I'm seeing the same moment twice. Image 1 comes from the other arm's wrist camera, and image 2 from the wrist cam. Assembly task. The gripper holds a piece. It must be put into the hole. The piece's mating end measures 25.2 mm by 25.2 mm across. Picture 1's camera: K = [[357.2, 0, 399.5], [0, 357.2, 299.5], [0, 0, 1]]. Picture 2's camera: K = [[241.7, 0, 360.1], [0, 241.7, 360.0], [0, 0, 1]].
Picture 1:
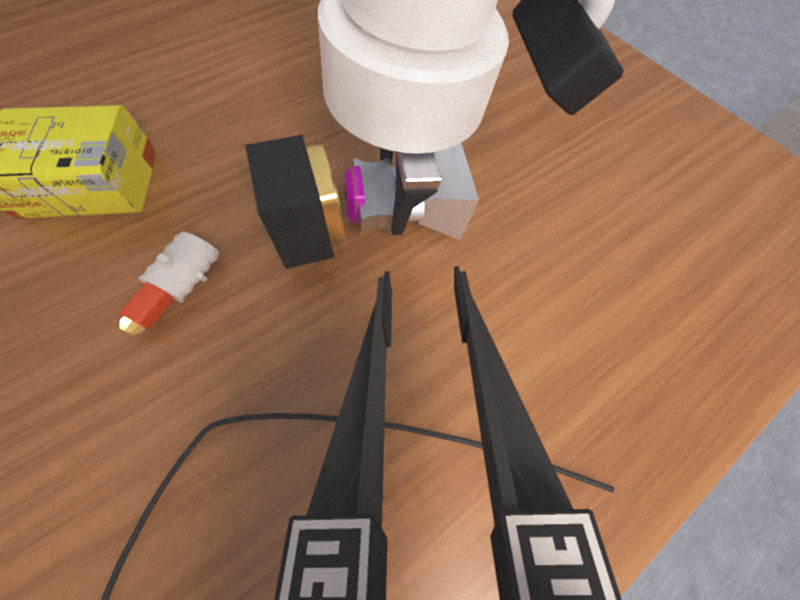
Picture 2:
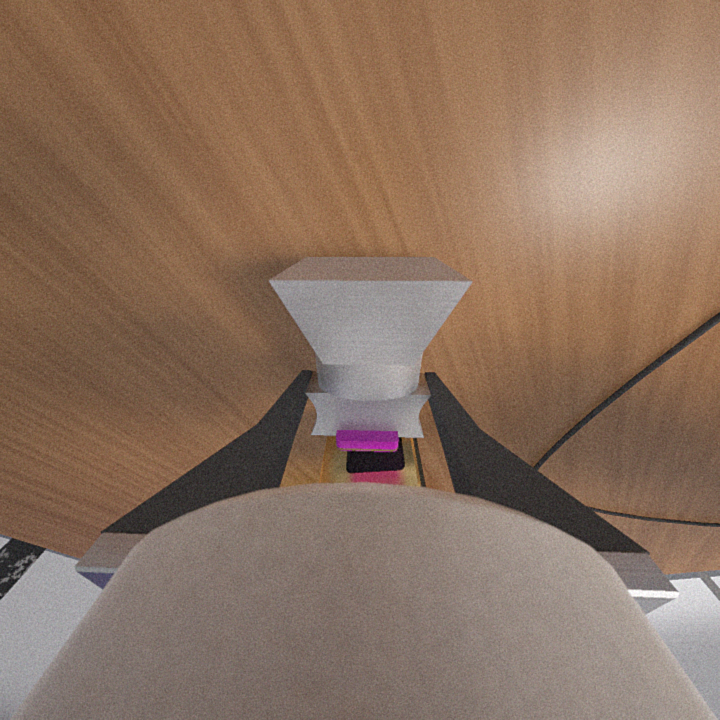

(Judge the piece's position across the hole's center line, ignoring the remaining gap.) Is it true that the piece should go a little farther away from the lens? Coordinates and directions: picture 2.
No

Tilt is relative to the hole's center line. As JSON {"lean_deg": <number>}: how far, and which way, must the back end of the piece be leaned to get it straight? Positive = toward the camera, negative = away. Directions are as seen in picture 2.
{"lean_deg": 3}

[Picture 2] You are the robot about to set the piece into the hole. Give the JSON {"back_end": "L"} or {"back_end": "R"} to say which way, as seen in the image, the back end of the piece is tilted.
{"back_end": "R"}

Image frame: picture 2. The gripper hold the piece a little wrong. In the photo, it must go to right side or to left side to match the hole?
Right side
